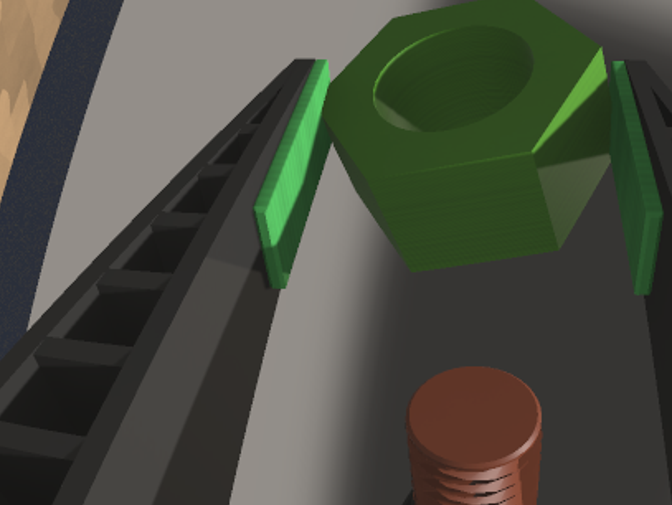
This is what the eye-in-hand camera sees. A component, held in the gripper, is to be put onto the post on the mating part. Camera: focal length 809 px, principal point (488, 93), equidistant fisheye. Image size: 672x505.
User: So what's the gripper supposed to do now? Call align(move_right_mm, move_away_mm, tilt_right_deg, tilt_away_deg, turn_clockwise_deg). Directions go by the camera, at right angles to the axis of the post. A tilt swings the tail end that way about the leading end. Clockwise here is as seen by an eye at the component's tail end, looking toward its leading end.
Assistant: align(-2.3, -21.1, 14, 10, 0)
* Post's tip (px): (473, 412)
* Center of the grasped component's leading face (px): (484, 171)
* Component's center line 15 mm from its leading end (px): (461, 102)
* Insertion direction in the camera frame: [0.00, 0.88, 0.47]
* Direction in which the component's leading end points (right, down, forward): [0.23, 0.76, 0.61]
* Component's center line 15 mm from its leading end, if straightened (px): (484, 90)
